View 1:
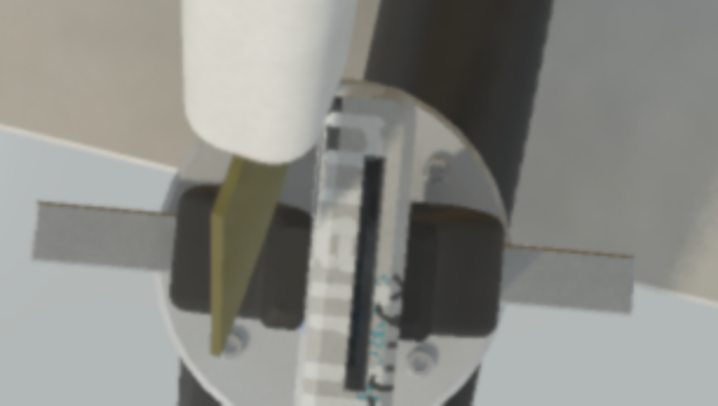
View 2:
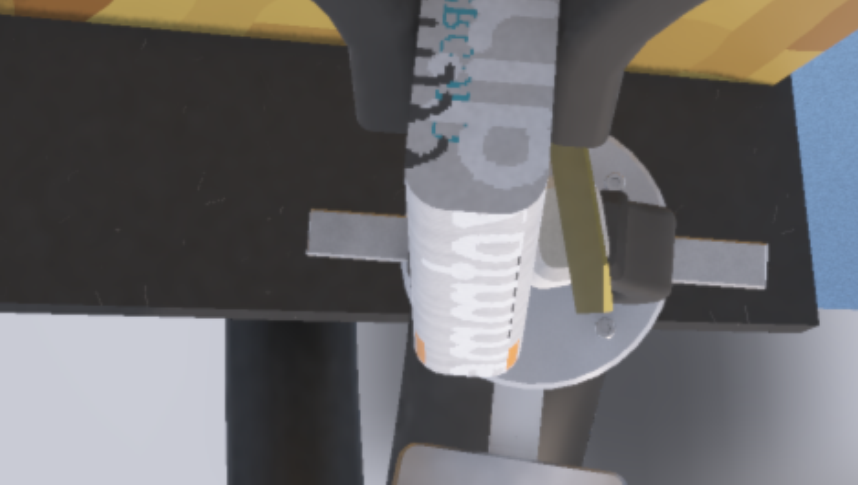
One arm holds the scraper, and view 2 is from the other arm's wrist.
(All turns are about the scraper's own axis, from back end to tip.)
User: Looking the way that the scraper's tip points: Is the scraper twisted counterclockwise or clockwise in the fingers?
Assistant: clockwise
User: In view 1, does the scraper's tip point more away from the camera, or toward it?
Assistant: away
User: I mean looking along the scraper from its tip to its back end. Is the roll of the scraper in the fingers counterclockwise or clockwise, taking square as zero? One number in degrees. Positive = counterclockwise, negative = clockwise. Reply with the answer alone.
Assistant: +14
